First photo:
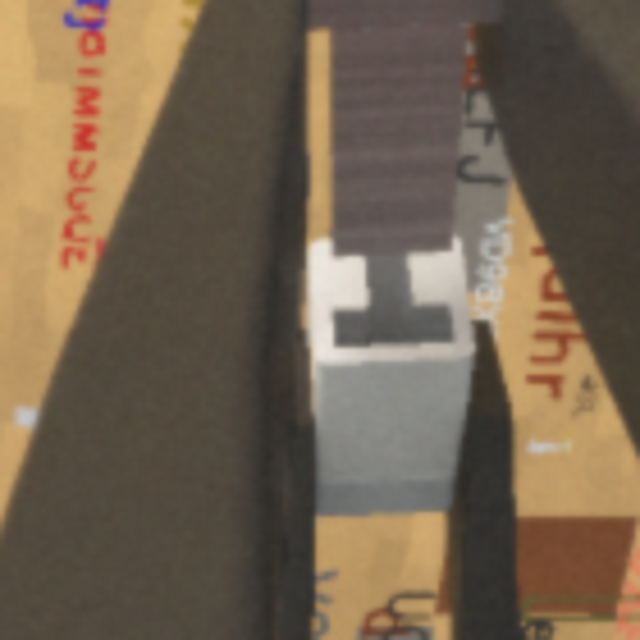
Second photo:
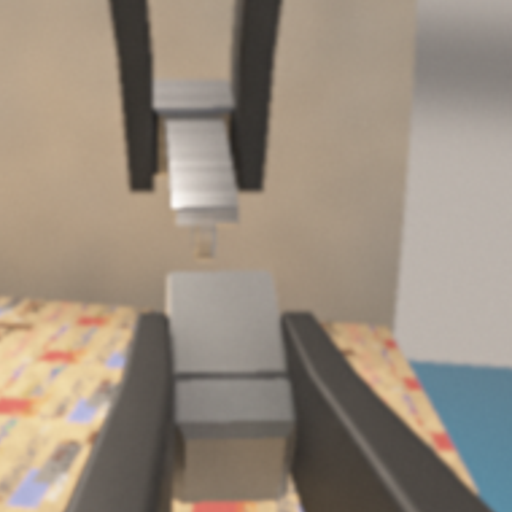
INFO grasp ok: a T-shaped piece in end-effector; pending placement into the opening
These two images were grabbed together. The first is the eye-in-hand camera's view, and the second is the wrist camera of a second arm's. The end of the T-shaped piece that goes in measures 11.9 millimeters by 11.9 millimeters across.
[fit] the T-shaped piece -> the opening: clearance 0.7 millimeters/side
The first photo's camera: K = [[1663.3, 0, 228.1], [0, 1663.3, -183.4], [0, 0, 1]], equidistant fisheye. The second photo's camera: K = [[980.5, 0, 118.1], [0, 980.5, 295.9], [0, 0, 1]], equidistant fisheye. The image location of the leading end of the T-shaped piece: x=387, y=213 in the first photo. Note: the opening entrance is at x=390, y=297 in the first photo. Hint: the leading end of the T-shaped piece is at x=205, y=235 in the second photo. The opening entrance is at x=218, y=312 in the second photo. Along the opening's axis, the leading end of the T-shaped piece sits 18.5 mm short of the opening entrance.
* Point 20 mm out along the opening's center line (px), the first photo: x=397, y=181
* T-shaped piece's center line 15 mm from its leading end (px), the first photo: x=391, y=113
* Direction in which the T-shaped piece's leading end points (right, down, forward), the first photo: [0.05, 0.81, 0.59]
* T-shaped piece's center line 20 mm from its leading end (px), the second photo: x=198, y=177
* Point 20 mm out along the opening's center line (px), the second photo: x=210, y=243
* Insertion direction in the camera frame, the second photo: [-0.01, 0.63, -0.78]
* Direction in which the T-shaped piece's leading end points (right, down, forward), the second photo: [0.00, 0.62, -0.78]
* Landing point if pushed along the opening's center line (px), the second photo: x=211, y=298
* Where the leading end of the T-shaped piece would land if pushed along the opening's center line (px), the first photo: x=381, y=319
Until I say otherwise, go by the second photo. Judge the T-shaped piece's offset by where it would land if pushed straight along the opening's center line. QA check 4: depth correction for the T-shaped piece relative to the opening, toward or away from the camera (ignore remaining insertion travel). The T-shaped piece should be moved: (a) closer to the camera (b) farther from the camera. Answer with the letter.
b
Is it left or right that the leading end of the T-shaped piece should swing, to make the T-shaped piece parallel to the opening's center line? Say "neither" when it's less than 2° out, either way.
neither
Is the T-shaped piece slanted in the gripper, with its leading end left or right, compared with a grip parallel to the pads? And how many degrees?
1° right
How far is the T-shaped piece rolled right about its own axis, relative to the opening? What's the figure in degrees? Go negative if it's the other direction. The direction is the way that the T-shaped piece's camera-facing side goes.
0
